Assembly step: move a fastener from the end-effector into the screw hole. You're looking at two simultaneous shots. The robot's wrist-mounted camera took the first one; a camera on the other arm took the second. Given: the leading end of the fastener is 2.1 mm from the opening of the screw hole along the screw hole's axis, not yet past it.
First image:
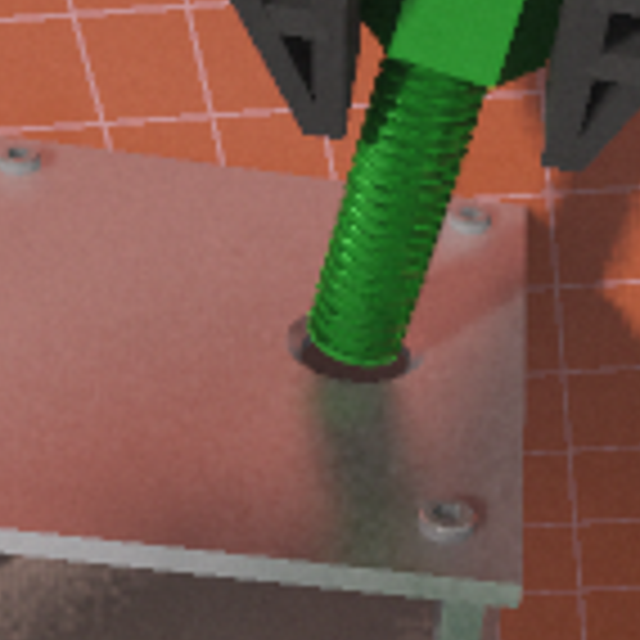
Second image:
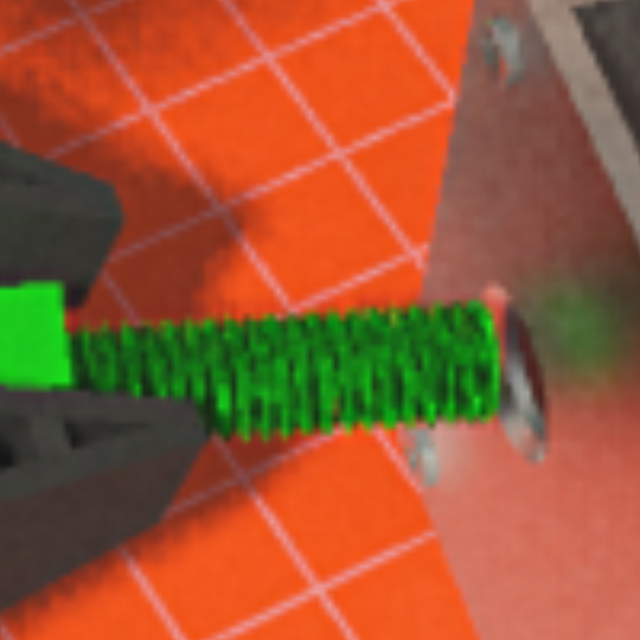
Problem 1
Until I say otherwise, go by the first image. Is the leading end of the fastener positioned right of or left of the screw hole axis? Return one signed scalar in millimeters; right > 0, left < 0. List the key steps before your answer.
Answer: Tip at (354, 338), screw hole at (356, 342)
Gap along the axis ≈ 2.1 mm
Pushed straight in, it lands at (352, 360)
Its miss has a component of 3.0 px left
Scale that way ≈ 12.35 px/mm
Offset = 3.0 / 12.35 = 0.2 mm
=> -0.2

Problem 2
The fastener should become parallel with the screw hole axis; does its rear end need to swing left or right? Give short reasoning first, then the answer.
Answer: Tip at (354, 338)
20 mm back along its center line: (421, 117)
If it were straight, that would be at (372, 101)
The difference has a component of 49.5 px right
At about 14.06 px/mm, that's 49.5 / 14.06 = 3.5 mm
Its rear end leans asin(3.5 / 20) = 10° that way, so its tip points left
=> left

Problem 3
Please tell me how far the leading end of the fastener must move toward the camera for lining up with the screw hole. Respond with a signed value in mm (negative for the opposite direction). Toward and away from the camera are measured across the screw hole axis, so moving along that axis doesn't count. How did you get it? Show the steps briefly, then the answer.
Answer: The first image: tip at (354, 338), screw hole at (356, 342)
The second image: tip at (486, 361), screw hole at (513, 375)
Let g be the gap along the axis, d the offset away from the first image's camera, and s the offset to the right in the first image
s ≈ -0.2 mm
In the first image it looks 0.4 mm out along the axis: 0.84 g + 0.54 d = 0.4
In the second image it looks -1.2 mm across the axis (down is positive): 0.54 d - 0.84 s = -1.2
Solving: g = 2.1 mm, d = -2.5 mm
=> -2.5
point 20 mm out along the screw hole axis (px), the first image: (375, 114)
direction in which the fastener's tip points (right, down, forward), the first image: [-0.32, 0.72, 0.62]
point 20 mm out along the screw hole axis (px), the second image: (208, 451)
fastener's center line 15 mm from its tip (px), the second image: (246, 377)
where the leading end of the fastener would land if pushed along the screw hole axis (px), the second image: (519, 353)
